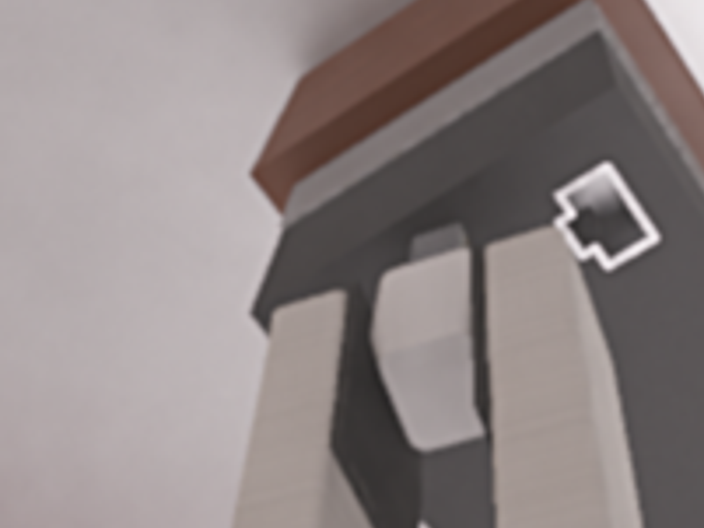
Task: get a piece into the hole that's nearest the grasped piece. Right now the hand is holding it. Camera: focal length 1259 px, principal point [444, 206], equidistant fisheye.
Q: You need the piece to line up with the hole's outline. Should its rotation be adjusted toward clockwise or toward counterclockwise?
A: It should be adjusted toward counterclockwise.
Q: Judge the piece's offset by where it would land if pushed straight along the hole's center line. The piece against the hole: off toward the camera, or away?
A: away
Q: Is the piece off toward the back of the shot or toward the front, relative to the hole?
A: Toward the back
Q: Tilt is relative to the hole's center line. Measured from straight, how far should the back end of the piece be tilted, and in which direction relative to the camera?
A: 2°, away from the camera
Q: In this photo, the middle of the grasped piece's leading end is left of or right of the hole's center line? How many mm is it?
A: Left, 21.7 mm
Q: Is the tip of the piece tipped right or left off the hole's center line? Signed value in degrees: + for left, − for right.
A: 0
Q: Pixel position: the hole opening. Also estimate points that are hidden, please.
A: [607, 216]
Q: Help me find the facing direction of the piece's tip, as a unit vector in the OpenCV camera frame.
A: [0.03, -0.34, 0.94]
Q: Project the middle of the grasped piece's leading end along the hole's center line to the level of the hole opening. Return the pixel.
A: [452, 248]
